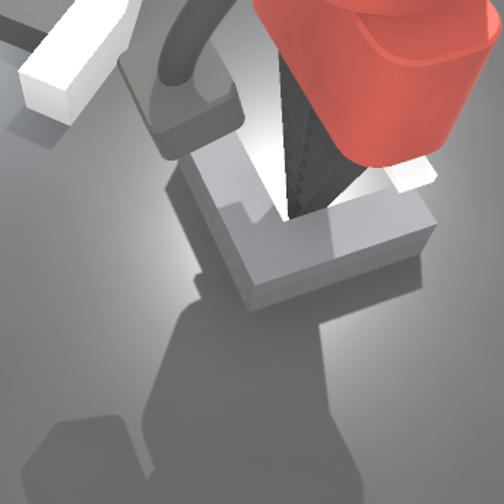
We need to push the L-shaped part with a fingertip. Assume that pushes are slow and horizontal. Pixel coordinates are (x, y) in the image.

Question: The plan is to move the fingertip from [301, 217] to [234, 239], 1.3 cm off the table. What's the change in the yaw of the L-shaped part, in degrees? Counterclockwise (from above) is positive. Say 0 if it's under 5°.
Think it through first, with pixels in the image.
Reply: In the image, it goes mostly left.
The center of mass is at [285, 222].
The push's line passes through the center of mass.
Pushing left, through the center of mass, slides it with almost no turn.
Answer: 0
